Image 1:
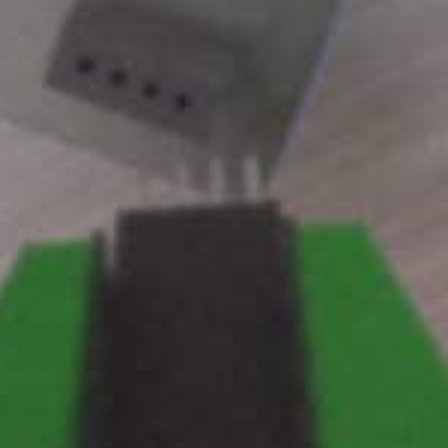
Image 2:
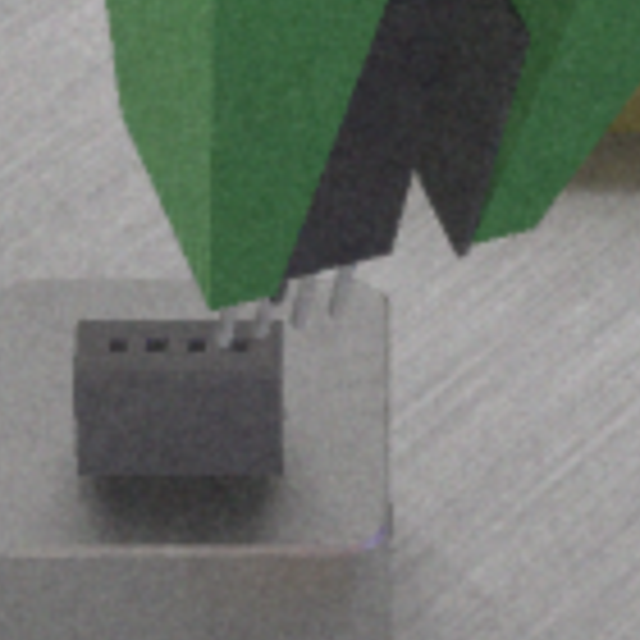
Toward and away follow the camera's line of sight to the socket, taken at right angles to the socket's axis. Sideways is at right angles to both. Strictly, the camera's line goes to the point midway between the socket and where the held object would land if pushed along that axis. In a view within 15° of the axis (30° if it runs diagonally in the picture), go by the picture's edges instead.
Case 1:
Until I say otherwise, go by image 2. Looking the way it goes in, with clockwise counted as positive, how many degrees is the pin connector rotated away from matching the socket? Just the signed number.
-24

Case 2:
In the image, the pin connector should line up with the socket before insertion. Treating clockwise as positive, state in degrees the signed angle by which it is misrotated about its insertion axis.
-24°

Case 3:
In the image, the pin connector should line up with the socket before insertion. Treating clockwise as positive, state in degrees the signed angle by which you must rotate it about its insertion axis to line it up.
+24°

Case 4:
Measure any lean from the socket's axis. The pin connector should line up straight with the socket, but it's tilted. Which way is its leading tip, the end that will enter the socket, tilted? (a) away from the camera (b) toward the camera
a

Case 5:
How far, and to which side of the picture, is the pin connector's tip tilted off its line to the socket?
9° to the left

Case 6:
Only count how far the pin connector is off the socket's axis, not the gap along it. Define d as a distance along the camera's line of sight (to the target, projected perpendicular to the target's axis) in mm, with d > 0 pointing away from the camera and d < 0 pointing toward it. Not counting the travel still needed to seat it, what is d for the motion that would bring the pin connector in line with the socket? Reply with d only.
3.1

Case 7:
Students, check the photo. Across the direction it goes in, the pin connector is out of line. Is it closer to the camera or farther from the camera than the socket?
Closer

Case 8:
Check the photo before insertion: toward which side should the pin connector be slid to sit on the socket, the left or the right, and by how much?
The left, 6.3 mm

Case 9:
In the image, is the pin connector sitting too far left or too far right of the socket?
Right

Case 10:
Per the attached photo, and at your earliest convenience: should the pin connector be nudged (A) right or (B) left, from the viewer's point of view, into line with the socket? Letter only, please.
B
